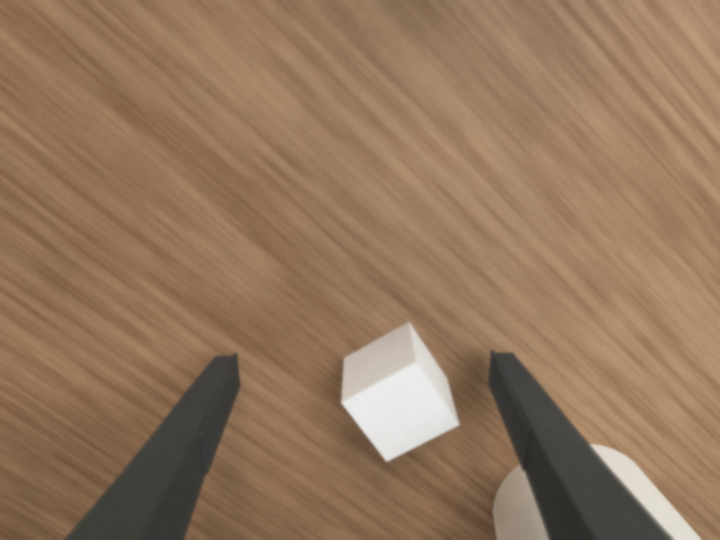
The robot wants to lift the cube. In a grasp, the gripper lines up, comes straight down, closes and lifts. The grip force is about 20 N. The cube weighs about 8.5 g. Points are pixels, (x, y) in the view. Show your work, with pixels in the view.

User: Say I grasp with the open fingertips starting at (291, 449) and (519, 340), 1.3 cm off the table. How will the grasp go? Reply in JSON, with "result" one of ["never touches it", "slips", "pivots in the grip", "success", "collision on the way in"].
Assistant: Way in: clear.
The fingers overlap it by 0.8 cm from their tips.
Width at the pads: 2.1 cm
Once gripped, the pads press on it head-on.
Weight: about 8.5 g
Center of mass: (398, 389), 0.1 cm horizontally from the middle of where it's gripped
The pads can hold that.
Answer: {"result": "success"}
